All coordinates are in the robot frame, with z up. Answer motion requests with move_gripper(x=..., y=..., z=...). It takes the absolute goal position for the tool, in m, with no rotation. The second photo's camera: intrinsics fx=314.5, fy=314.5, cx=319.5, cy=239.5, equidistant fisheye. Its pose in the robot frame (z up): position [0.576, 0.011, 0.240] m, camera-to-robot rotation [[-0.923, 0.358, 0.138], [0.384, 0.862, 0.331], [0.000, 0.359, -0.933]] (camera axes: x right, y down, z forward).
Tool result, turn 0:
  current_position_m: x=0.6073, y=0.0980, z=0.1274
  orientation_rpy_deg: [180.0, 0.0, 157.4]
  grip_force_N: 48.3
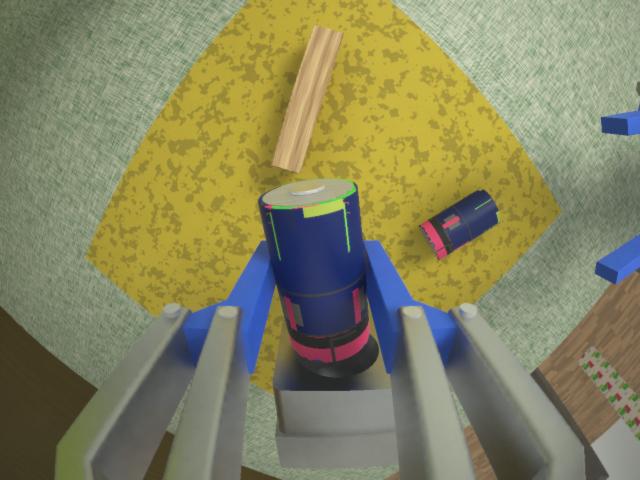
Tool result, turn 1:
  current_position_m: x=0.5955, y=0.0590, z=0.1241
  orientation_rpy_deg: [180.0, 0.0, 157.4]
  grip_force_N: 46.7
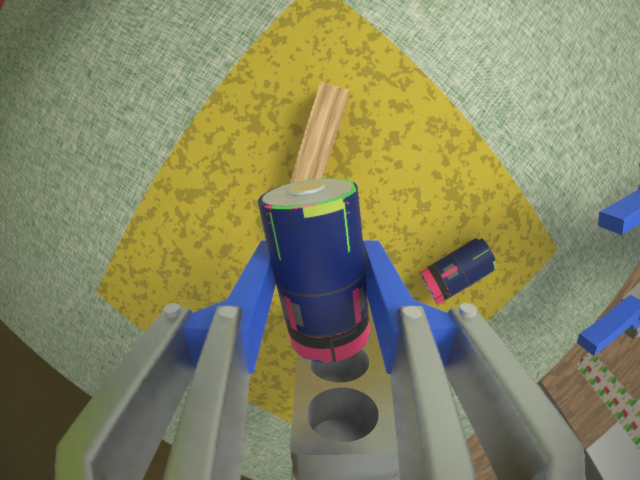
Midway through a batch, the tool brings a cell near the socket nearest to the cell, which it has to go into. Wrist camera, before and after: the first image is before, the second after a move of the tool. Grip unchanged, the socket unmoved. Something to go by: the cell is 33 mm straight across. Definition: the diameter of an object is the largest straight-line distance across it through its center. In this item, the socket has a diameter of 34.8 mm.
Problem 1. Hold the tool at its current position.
move_gripper(x=0.5955, y=0.0590, z=0.1241)

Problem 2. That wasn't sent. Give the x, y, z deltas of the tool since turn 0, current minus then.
x=-0.0118, y=-0.0390, z=-0.0033

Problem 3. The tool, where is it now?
x=0.5955, y=0.0590, z=0.1241

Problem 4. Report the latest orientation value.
[180.0, 0.0, 157.4]
